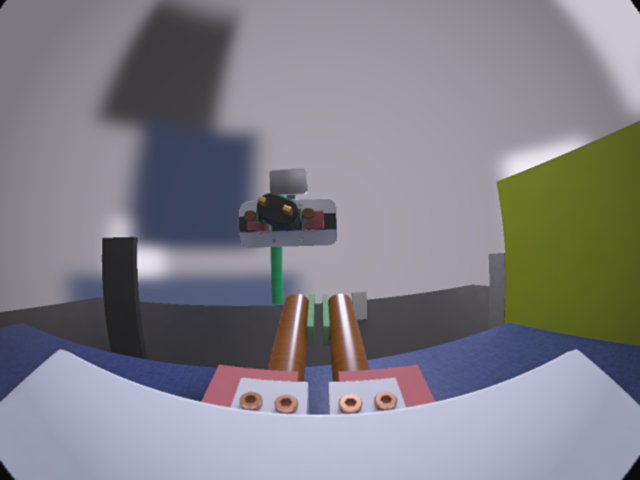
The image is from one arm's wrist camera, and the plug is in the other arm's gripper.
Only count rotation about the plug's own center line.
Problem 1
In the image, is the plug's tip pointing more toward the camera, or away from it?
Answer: Toward

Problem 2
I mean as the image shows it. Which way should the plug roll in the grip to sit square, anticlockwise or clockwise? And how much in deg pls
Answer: Anticlockwise, 23°
